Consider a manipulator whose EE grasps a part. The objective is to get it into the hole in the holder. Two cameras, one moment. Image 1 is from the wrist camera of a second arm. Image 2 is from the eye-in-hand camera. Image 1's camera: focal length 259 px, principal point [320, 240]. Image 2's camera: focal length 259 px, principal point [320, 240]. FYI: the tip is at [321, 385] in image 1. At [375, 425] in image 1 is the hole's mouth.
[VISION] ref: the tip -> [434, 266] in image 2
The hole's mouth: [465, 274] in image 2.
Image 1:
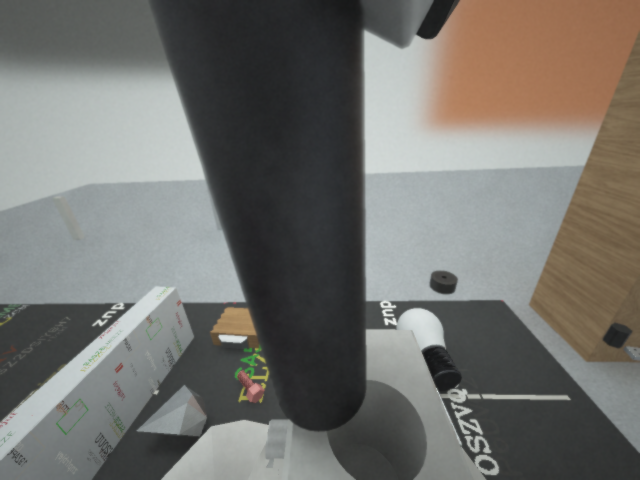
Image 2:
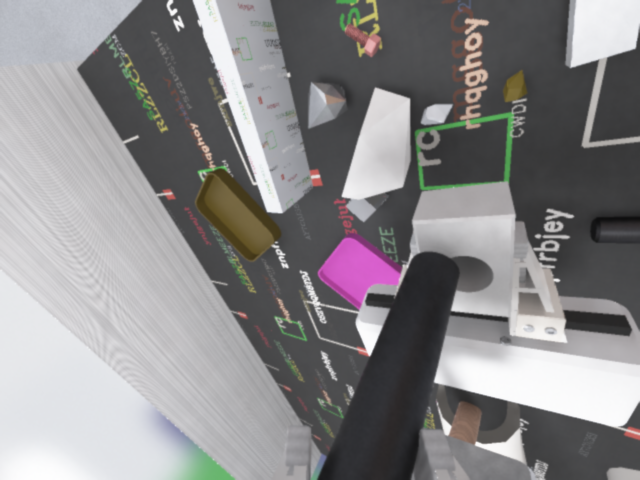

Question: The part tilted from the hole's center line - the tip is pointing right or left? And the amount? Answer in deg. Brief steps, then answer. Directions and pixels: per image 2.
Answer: Tip at [434, 266]
50 mm back along its center line: [400, 368]
If it were straight, that would be at [416, 368]
The difference has a component of 17.1 px left
At about 3.41 px/mm, that's 17.1 / 3.41 = 5.0 mm
Its rear end leans asin(5.0 / 50) = 6° that way, so its tip points right
So: 6° right

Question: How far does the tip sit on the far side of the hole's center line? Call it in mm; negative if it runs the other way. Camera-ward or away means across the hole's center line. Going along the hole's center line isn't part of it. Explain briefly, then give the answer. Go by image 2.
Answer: Image 2: tip at [434, 266], hole at [465, 274]
Image 1: tip at [321, 385], hole at [375, 425]
Let g be the gap along the axis, d the offset away from image 2's camera, and s the offset to the right in image 2
s ≈ -12.4 mm
In image 2 it looks -2.4 mm out along the axis: 0.65 g + 0.76 d + 0.05 s = -2.4
In image 1 it looks 3.4 mm out along the axis: 0.49 g - 0.85 d + 0.2 s = 3.4
Solving: g = 3.2 mm, d = -5.1 mm
So: -5.1

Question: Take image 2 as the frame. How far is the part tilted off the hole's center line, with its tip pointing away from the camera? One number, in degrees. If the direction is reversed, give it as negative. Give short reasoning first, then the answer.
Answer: If it were straight, the part would be seen about 40° from end-on
It's seen about 45° from end-on
Its rear end leans 45 - 40 = 5° away from the camera, so its tip points toward the camera
So: -5
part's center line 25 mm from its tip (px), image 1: [309, 307]
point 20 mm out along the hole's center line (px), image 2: [463, 308]
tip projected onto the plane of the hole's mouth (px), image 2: [435, 262]
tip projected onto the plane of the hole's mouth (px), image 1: [321, 393]

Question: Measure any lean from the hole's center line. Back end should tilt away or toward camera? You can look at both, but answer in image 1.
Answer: away

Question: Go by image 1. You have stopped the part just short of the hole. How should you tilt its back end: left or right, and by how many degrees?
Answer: Right, 6°

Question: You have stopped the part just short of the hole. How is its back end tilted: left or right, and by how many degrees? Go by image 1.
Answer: Left, 6°
